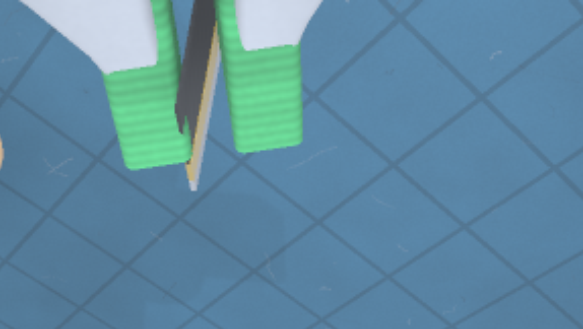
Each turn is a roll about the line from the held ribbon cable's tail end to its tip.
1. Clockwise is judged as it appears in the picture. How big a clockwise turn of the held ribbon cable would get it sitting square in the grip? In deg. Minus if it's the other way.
-19
